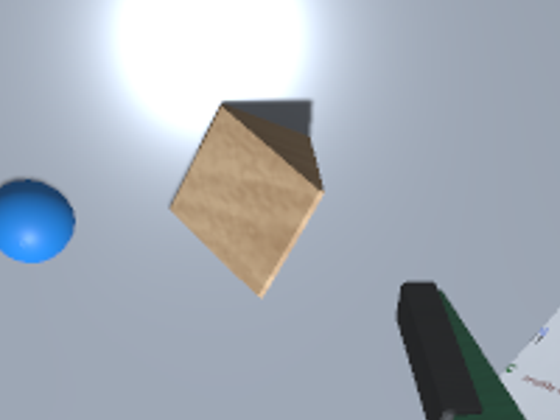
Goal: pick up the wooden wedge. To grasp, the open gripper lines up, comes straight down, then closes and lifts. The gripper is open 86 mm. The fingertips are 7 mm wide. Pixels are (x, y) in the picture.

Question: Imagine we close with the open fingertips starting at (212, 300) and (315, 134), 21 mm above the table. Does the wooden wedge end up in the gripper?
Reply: Yes
